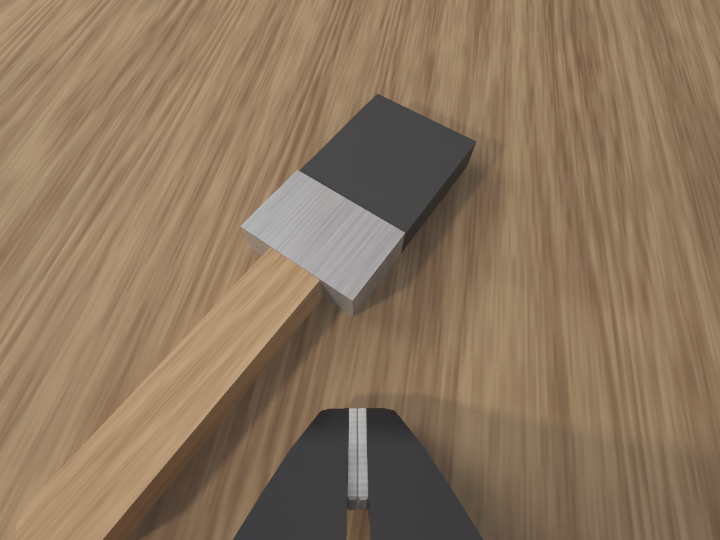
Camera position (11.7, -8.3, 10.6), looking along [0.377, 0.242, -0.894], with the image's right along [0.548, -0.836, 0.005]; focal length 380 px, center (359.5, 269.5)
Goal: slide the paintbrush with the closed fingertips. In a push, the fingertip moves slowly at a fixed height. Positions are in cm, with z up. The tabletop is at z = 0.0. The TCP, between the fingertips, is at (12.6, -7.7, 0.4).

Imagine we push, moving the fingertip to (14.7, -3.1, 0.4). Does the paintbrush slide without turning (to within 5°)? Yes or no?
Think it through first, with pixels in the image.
The push goes from (357, 413) to (269, 263).
In the image, it goes mostly up.
The center of mass is at (309, 258).
The push's line passes left of the center of mass.
Pushing up, left of the center of mass, turns it clockwise.
Answer: No

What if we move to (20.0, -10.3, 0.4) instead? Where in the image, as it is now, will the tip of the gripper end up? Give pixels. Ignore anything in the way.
(559, 249)

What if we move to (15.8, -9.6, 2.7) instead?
(508, 320)
